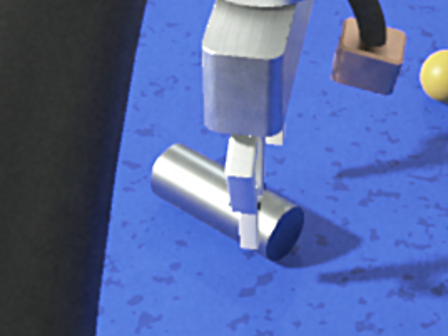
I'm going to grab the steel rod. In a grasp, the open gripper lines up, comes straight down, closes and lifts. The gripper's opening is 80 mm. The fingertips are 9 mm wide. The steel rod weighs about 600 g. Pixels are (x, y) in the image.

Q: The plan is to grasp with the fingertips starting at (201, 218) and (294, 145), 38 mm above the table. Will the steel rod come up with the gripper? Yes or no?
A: No
